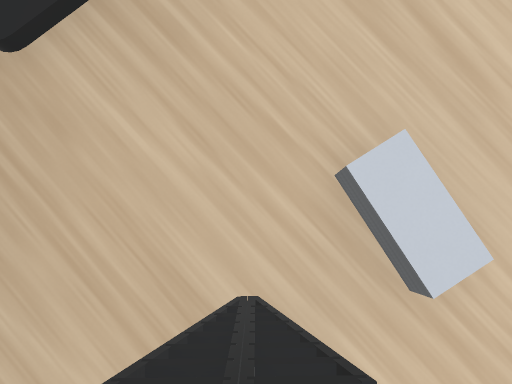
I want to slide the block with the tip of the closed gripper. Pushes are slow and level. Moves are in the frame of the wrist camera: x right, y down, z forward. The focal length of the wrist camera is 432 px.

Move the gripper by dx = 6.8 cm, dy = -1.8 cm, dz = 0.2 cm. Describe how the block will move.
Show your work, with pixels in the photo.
The push goes from (248, 318) to (482, 254).
In the photo, it goes mostly right.
The center of mass is at (407, 213). Projected to the push's height, it's at (412, 213).
The push's line passes below the center of mass.
Pushing right, below the center of mass, turns it counterclockwise.
Answer: It slides, and turns counterclockwise by about 45° (seen from above).

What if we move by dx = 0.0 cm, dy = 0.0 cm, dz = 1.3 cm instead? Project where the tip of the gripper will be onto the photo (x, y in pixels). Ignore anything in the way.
(248, 306)

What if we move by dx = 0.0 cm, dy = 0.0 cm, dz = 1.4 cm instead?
(249, 306)
